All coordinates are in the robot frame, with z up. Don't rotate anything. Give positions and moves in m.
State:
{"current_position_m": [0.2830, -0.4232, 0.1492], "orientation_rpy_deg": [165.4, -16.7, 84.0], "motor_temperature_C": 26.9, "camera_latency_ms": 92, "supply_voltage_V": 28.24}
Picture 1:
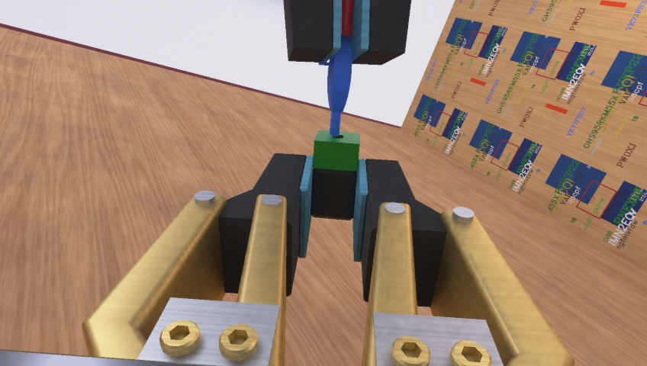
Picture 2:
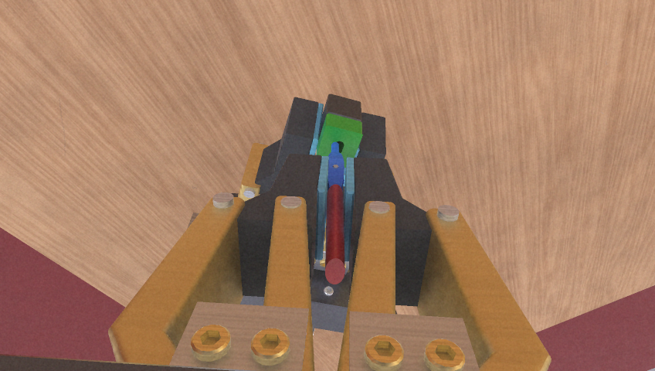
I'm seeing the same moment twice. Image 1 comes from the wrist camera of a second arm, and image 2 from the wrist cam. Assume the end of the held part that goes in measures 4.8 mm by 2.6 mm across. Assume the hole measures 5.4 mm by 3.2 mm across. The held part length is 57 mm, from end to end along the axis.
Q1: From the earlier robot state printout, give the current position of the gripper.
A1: [0.2830, -0.4232, 0.1492]
